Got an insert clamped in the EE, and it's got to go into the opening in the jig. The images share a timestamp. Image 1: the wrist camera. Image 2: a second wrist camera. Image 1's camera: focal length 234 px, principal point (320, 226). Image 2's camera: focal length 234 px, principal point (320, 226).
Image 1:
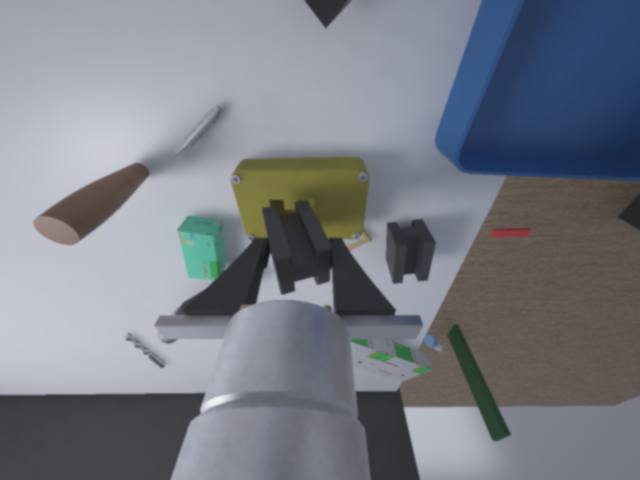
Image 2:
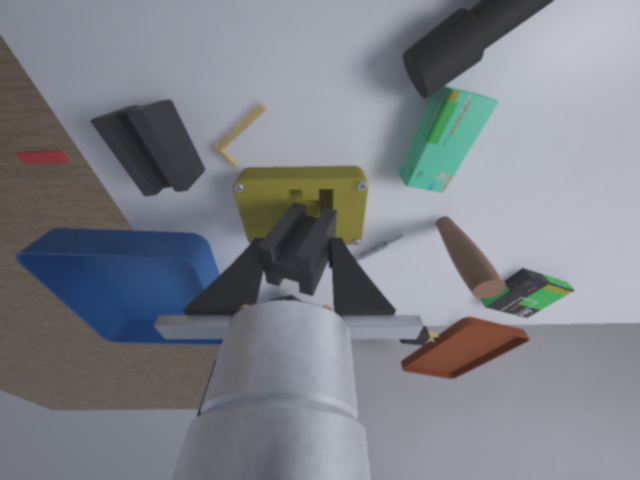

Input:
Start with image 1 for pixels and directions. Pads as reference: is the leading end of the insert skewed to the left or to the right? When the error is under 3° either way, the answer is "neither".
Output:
left
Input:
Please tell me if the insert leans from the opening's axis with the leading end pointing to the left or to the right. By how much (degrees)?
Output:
19° left
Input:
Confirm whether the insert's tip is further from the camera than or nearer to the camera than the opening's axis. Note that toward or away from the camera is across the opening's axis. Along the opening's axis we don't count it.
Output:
nearer
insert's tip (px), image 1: (286, 220)
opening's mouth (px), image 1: (293, 217)
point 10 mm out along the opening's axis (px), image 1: (292, 225)
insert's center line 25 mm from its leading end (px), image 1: (294, 242)
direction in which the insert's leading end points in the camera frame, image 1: [-0.32, -0.61, 0.72]
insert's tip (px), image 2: (315, 223)
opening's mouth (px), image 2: (311, 208)
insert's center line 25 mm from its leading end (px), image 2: (303, 244)
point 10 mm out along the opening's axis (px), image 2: (310, 216)
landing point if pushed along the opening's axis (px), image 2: (315, 214)
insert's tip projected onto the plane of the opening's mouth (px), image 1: (288, 211)
